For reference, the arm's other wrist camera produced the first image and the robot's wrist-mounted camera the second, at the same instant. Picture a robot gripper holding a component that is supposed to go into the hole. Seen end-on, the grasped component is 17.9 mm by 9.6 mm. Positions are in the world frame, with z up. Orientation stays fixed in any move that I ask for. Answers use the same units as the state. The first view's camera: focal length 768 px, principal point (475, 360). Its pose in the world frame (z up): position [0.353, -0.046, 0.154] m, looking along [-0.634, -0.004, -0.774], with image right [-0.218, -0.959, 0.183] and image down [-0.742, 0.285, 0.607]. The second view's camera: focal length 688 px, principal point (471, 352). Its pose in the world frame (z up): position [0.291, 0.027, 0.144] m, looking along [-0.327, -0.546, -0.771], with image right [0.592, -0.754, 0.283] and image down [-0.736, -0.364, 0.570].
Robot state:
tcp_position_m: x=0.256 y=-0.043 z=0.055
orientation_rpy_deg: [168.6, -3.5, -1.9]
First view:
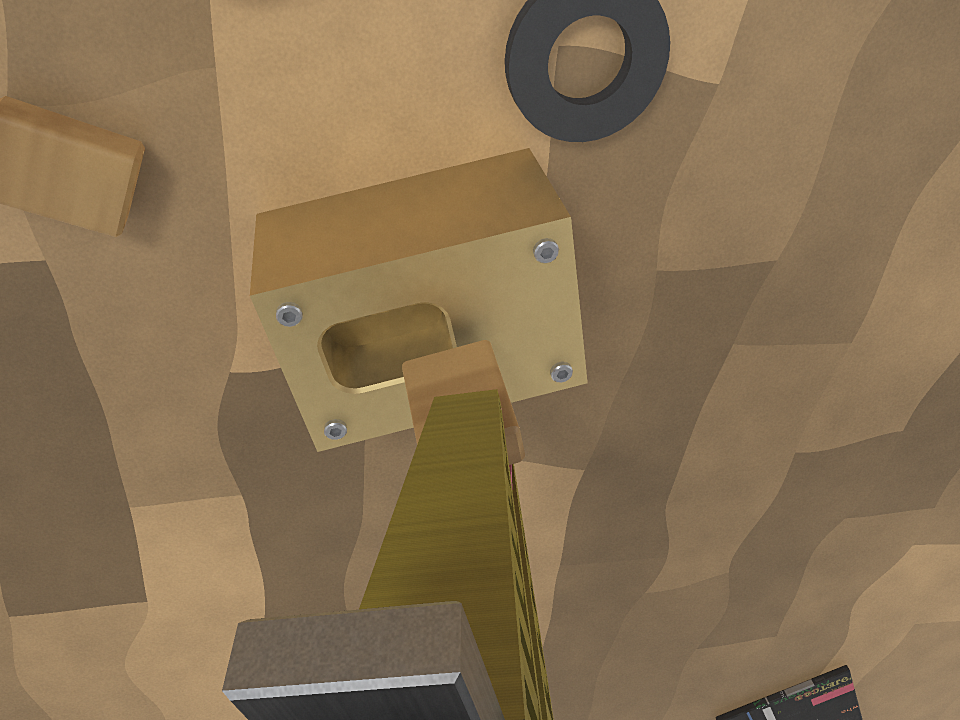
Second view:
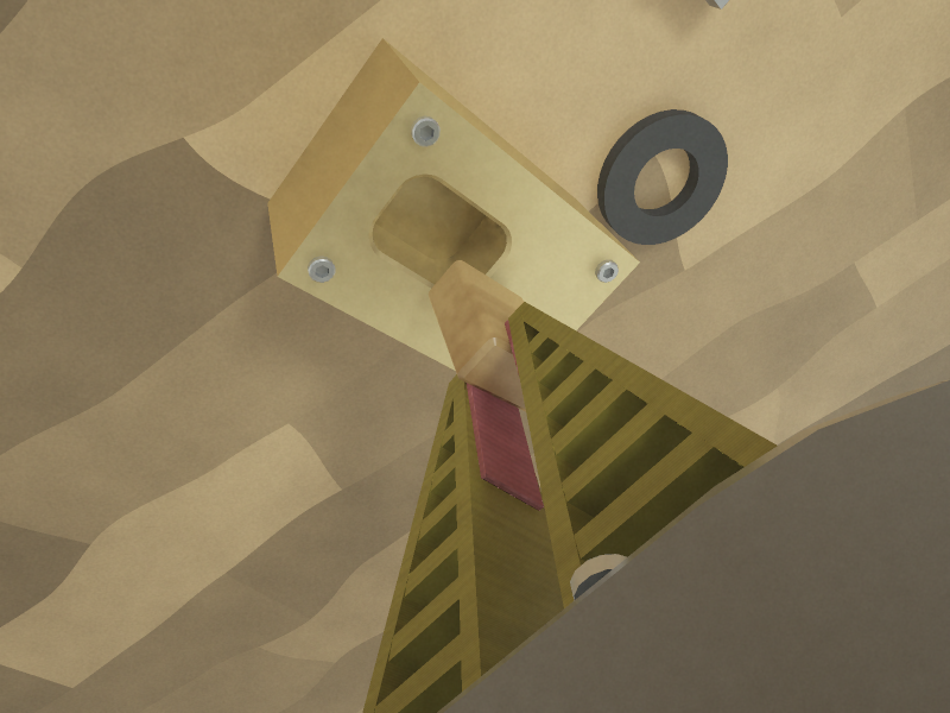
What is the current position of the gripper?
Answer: x=0.256 y=-0.043 z=0.055
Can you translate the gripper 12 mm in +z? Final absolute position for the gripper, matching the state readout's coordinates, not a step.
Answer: x=0.256 y=-0.043 z=0.067
